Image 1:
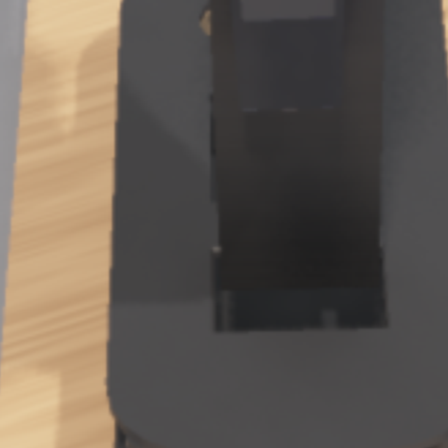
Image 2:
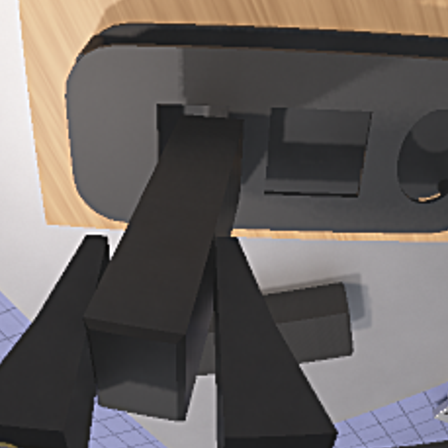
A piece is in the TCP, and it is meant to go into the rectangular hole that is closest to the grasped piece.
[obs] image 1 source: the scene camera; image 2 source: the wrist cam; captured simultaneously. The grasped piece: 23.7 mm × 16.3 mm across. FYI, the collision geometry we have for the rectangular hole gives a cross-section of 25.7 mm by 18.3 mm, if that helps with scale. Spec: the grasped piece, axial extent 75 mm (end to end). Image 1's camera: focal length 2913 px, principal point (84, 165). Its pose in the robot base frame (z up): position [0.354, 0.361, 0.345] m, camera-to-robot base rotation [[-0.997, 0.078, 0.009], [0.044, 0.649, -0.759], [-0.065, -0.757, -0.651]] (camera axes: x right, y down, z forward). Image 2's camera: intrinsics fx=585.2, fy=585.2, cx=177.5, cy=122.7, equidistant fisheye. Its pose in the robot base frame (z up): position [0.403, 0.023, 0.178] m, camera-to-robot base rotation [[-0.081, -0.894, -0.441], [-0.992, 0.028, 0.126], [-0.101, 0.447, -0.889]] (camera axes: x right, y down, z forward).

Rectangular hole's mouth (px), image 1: (298, 286)
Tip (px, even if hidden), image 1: (298, 253)
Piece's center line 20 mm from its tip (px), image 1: (297, 165)
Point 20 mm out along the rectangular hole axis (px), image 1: (296, 188)
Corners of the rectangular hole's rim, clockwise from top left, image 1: (213, 248), (380, 244), (386, 326), (213, 330)
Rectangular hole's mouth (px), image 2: (192, 149)
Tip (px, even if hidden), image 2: (212, 154)
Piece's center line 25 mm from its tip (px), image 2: (194, 208)
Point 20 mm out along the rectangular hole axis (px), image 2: (186, 190)
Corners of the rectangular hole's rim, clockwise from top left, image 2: (158, 104), (228, 107), (224, 190), (160, 187)
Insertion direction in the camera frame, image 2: [0.10, -0.45, 0.89]
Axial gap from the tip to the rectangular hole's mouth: 2 mm
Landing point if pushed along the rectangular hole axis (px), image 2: (212, 150)
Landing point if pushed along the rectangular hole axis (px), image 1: (298, 263)

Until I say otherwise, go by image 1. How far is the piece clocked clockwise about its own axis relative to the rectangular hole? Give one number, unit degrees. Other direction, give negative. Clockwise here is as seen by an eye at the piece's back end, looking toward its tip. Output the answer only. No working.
0

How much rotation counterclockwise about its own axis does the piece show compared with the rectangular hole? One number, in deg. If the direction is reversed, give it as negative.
0

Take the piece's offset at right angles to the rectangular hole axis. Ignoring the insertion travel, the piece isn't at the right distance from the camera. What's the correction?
Bring it closer to the camera.

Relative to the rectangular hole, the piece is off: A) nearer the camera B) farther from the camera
B

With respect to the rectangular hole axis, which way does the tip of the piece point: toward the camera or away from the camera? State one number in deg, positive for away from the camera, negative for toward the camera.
7

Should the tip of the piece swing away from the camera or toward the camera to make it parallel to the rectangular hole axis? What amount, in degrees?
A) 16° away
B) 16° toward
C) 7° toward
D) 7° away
C

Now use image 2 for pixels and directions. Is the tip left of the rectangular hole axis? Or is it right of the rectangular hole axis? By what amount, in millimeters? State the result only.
5 mm right

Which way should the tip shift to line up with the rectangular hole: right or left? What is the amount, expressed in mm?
5 mm left
